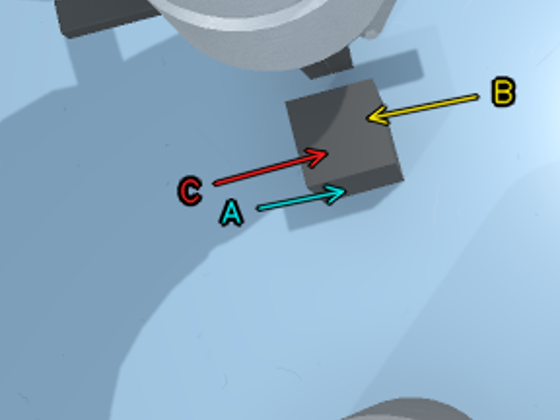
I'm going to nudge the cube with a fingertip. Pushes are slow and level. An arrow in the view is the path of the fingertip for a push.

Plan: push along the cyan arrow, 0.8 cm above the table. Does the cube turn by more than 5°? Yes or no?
Yes
